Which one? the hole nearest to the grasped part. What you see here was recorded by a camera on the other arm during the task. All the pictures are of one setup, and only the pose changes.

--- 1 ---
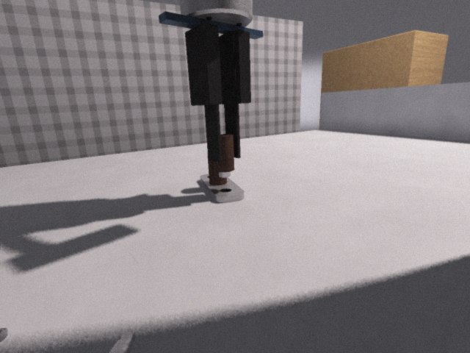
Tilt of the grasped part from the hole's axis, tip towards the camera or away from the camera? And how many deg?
0 degrees

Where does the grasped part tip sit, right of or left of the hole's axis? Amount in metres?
0.000 m

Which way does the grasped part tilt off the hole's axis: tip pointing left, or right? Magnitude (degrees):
0 degrees

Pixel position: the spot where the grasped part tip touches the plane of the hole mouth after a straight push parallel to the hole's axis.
(225, 190)

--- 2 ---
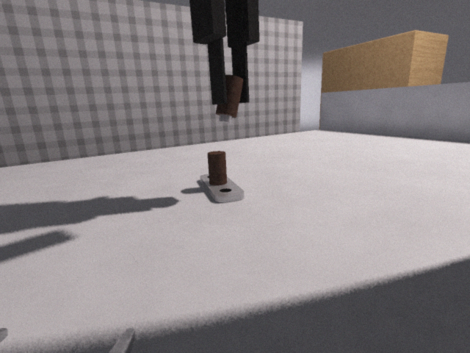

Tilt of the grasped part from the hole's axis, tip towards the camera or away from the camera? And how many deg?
Towards, 10 degrees

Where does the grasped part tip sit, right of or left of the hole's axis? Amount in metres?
Right, 0.003 m

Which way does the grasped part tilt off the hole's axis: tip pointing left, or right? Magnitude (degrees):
Left, 13 degrees

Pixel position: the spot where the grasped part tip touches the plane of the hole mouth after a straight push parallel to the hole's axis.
(228, 191)

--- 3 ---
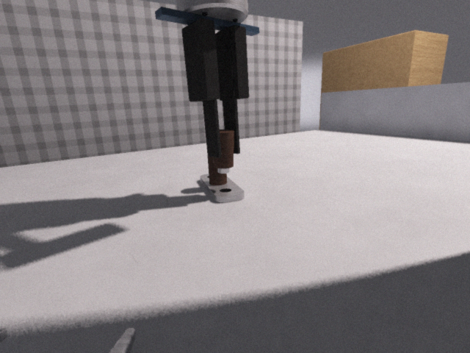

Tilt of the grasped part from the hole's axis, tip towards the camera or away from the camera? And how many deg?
Away, 4 degrees

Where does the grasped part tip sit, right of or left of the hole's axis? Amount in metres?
Left, 0.001 m

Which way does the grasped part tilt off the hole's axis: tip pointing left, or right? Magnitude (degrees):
Left, 3 degrees

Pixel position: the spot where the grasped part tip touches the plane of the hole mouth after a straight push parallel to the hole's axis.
(224, 190)

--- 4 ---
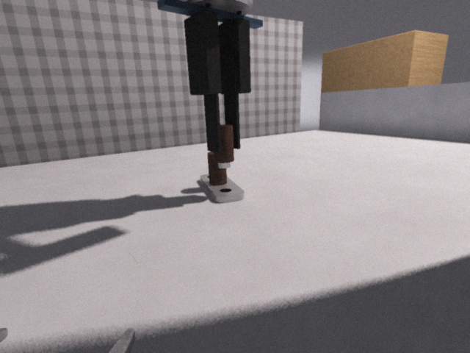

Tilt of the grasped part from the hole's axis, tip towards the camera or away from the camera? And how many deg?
0 degrees

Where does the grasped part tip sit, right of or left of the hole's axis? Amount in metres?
0.000 m

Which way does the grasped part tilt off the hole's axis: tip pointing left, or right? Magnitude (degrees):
0 degrees

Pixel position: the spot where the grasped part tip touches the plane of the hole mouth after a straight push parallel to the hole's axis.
(225, 190)

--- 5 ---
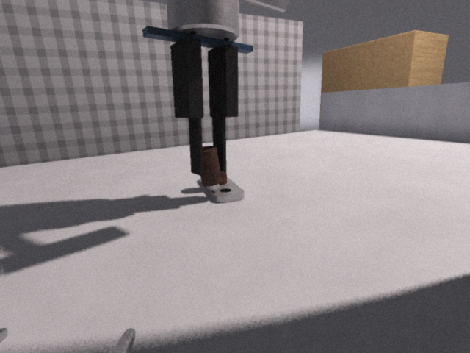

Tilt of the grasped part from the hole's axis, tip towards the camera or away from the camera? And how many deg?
Away, 7 degrees

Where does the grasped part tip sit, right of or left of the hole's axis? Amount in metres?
Left, 0.013 m

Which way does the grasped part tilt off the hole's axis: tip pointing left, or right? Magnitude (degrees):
Right, 6 degrees

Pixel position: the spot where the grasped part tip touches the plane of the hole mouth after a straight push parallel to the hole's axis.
(213, 191)

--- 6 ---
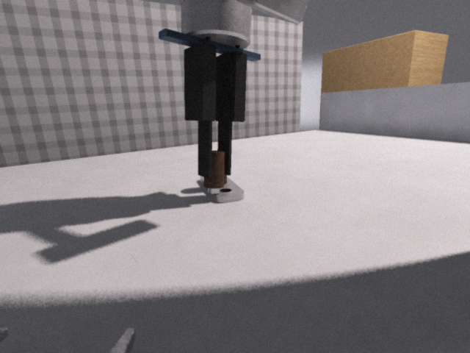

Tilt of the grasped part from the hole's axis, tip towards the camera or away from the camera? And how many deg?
Towards, 3 degrees

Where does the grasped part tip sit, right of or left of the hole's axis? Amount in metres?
Left, 0.013 m

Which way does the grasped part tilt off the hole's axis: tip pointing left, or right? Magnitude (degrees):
Left, 4 degrees

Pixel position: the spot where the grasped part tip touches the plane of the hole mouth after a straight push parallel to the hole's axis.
(213, 192)
